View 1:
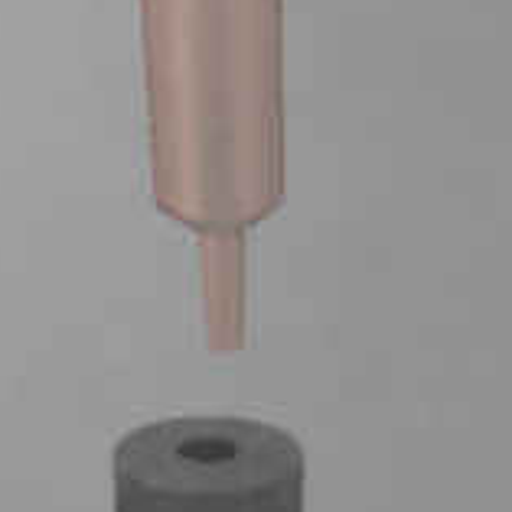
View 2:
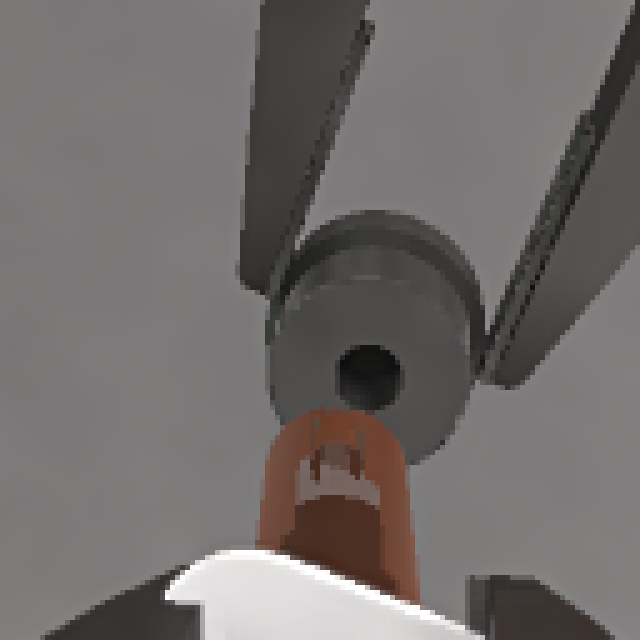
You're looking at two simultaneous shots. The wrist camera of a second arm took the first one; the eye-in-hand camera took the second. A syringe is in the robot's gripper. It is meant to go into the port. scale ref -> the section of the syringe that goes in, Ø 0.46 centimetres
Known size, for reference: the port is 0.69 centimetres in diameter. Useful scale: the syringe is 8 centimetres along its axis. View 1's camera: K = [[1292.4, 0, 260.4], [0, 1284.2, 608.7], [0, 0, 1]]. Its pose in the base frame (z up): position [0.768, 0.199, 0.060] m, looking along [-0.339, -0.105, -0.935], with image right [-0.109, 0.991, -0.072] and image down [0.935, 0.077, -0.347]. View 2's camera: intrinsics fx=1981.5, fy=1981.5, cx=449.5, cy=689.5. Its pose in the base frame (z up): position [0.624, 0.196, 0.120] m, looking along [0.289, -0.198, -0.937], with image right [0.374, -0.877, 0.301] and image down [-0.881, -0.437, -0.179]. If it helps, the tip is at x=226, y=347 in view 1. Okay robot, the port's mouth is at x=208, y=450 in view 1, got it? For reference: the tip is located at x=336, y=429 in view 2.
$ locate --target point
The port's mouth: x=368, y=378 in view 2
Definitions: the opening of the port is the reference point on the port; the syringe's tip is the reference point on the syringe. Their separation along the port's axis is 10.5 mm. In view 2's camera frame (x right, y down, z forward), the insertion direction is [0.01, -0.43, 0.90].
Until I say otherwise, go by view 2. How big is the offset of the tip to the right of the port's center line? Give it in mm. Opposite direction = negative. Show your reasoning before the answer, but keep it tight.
Tip at x=336, y=429, port at x=368, y=378
Gap along the axis ≈ 10.5 mm
Pushed straight in, it lands at x=342, y=398
Its miss has a component of 22.6 px left
Scale that way ≈ 9.98 px/mm
Offset = 22.6 / 9.98 = 2.3 mm
Answer: -2.3
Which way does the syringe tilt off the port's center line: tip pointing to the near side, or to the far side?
Far side
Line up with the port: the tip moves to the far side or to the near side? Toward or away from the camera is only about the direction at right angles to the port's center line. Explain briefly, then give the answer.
View 2: tip at x=336, y=429, port at x=368, y=378
View 1: tip at x=226, y=347, port at x=208, y=450
Let g be the gap along the axis, d the offset away from view 2's camera, and s the offset to the right in view 2
s ≈ -2.3 mm
In view 2 it looks 5.4 mm out along the axis: 0.28 g + 0.96 d + 0.02 s = 5.4
In view 1 it looks 10.8 mm out along the axis: 0.92 g + 0.39 d - 0.06 s = 10.8
Solving: g = 10.5 mm, d = 2.6 mm
Answer: Near side
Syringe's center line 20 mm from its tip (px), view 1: x=217, y=151
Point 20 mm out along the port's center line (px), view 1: x=207, y=263
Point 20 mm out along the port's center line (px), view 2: x=359, y=440
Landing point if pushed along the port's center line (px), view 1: x=226, y=439
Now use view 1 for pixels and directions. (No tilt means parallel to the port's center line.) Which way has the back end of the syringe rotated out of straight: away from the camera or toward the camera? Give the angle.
Toward the camera, 3°
